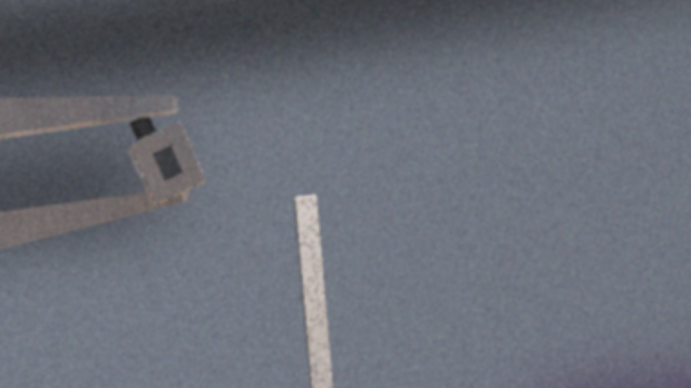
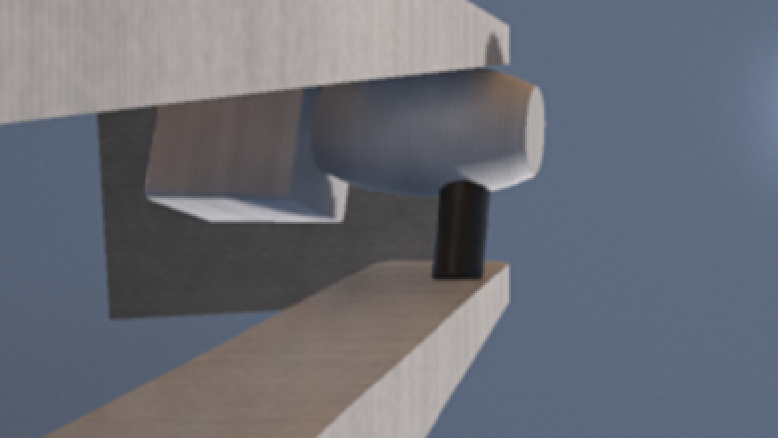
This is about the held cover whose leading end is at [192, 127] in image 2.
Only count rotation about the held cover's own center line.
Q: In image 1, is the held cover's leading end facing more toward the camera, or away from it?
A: Toward
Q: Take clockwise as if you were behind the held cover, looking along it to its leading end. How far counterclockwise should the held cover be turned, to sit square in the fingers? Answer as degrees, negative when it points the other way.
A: +18
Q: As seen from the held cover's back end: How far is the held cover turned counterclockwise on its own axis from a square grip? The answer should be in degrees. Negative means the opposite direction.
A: -18
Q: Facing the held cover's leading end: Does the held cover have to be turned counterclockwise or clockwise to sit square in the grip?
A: Clockwise
